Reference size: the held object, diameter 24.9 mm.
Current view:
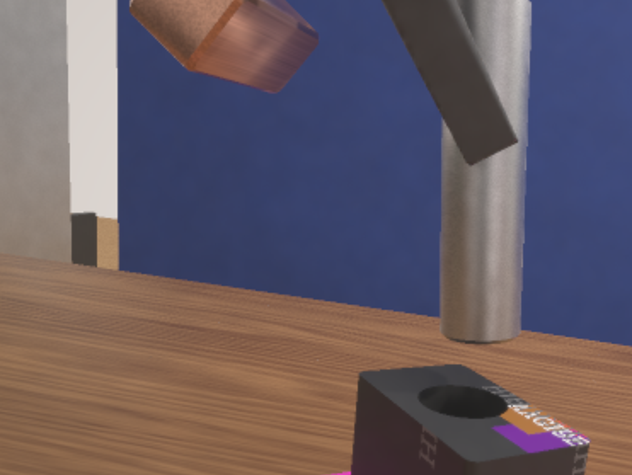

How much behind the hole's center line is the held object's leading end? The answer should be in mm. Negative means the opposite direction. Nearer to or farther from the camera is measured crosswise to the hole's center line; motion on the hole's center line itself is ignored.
17
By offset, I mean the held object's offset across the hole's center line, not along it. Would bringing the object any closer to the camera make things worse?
No
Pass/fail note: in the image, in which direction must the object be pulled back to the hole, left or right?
Left
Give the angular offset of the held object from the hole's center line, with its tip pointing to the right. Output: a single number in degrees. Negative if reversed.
5.6
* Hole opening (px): (463, 400)
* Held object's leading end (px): (479, 335)
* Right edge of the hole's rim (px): (508, 406)
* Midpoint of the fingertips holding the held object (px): (498, 155)
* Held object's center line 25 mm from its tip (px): (481, 255)
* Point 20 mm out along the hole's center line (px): (471, 334)
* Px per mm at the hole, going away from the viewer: 1.2
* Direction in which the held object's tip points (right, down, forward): [-0.01, 0.98, 0.21]
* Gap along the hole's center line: 16 mm
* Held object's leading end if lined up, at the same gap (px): (469, 349)
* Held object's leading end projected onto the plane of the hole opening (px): (474, 382)
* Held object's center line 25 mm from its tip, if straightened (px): (489, 256)
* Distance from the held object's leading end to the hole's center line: 18 mm
